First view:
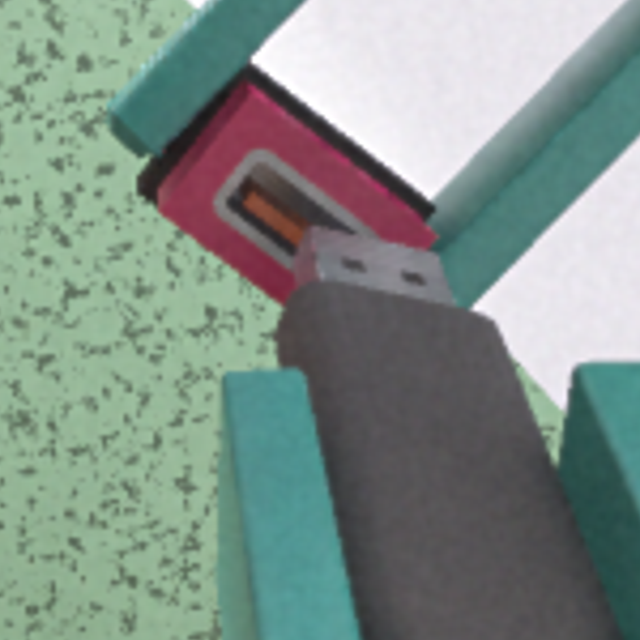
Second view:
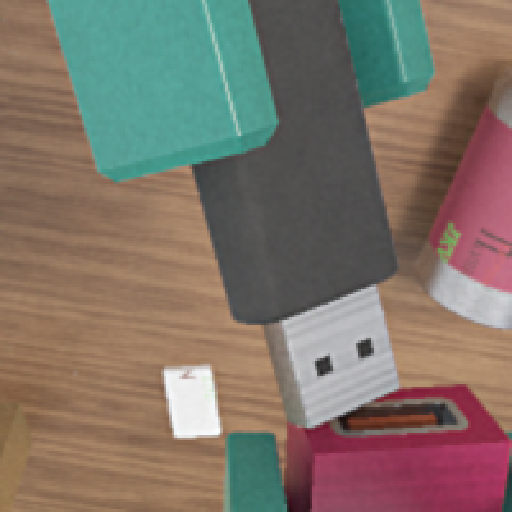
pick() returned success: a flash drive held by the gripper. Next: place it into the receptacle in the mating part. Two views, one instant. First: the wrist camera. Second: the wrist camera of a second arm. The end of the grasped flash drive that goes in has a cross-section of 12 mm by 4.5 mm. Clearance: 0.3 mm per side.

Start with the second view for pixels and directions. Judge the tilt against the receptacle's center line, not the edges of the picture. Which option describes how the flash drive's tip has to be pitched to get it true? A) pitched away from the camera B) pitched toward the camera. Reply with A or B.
A
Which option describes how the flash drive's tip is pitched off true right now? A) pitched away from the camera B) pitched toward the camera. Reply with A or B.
B
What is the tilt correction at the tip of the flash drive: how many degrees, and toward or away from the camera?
9.1° away from the camera
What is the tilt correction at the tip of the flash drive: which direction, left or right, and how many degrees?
Left, 17.4°
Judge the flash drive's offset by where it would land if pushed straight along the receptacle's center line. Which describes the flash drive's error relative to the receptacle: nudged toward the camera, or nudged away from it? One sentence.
It's nudged toward the camera.
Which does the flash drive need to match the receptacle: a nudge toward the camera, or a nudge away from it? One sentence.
It needs a nudge away from the camera.
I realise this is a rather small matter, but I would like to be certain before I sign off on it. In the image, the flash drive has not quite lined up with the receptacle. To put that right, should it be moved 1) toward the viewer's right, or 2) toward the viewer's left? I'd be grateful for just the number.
1
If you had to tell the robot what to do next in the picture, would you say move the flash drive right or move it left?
I'd say move it right.
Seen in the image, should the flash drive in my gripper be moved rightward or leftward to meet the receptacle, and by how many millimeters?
Rightward, 5.3 mm
